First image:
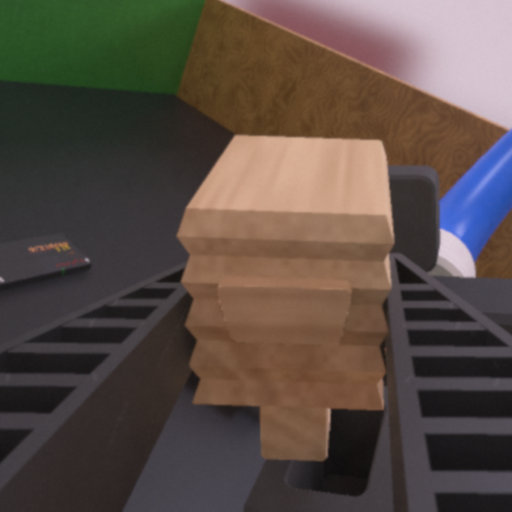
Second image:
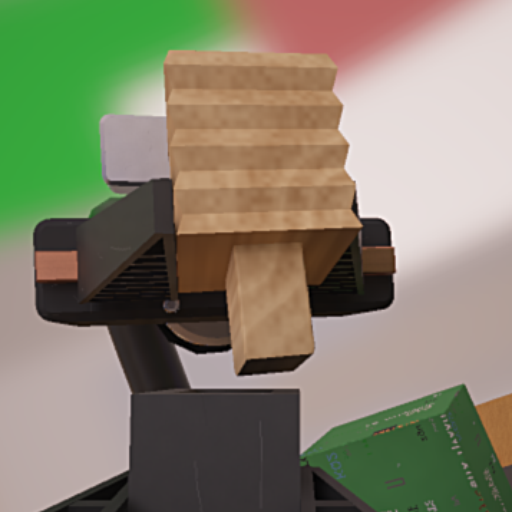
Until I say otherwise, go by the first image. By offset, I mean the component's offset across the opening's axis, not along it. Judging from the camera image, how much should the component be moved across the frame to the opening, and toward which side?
7.2 mm toward the right
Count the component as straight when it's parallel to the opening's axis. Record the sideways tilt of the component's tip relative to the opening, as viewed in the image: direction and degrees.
Left, 4°
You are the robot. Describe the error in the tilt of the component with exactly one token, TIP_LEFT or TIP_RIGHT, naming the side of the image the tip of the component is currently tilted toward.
TIP_LEFT
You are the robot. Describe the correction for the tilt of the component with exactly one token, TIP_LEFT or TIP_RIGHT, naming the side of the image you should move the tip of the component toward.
TIP_RIGHT
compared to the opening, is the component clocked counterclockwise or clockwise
counterclockwise
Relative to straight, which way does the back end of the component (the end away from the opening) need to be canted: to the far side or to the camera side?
Far side
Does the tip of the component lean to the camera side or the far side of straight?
It leans to the far side, by 10°.
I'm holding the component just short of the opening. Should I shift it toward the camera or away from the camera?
I should shift it toward the camera.
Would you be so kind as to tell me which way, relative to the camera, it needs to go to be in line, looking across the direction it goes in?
Toward the camera
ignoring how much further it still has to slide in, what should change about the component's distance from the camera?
make it closer
